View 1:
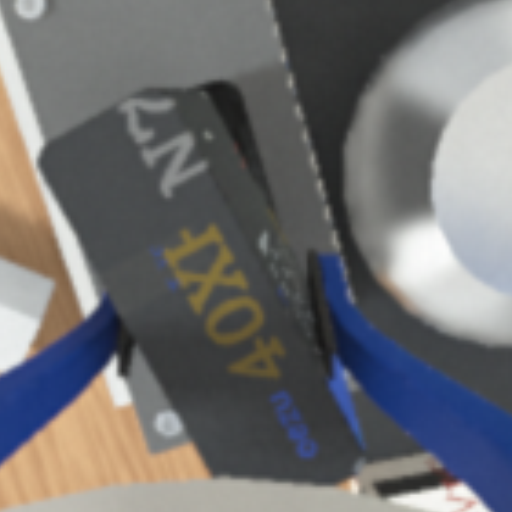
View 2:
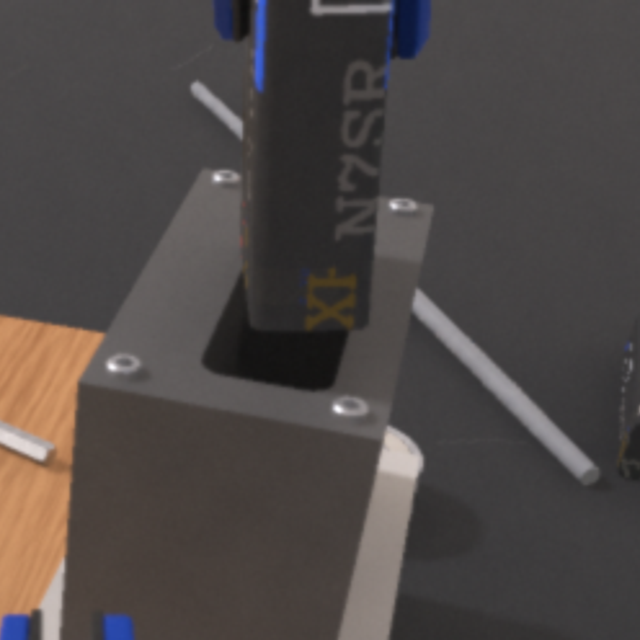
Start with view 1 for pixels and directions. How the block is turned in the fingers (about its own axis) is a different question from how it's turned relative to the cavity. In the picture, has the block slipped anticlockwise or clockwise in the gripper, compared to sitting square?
anticlockwise
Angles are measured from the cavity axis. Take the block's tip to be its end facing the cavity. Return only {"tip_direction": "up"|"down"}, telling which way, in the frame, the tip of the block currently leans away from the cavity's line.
{"tip_direction": "down"}
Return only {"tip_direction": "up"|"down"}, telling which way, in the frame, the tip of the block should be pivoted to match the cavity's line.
{"tip_direction": "up"}
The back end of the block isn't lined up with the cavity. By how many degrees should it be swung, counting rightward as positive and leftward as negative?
+8.6°
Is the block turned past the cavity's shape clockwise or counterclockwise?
counterclockwise
